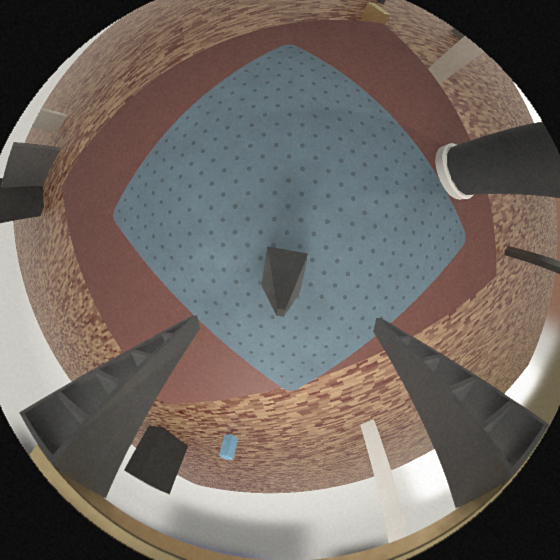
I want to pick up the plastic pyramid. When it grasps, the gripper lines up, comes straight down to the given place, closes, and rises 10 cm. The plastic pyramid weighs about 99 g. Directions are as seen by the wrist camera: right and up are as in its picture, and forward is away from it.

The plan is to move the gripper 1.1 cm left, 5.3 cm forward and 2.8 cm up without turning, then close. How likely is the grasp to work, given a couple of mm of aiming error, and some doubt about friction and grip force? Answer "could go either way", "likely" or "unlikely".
could go either way

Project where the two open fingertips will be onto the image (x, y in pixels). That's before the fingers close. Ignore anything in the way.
[211, 277] and [333, 278]

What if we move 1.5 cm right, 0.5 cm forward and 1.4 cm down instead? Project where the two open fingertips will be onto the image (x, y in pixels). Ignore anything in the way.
[225, 344] and [387, 342]

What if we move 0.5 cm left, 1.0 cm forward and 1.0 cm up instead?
[197, 303] and [361, 306]
